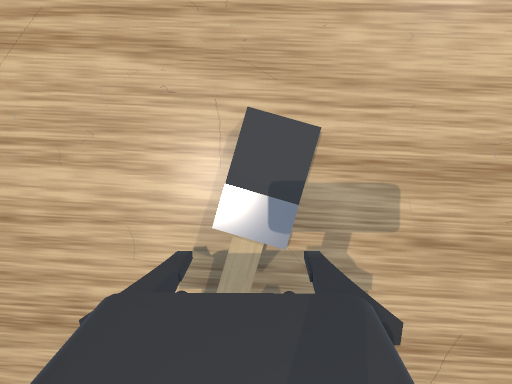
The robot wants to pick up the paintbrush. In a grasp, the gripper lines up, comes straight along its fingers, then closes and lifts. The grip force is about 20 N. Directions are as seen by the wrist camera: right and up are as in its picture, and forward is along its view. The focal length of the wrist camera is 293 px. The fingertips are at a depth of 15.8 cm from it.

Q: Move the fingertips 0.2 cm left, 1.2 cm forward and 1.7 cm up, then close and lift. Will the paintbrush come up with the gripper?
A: Yes
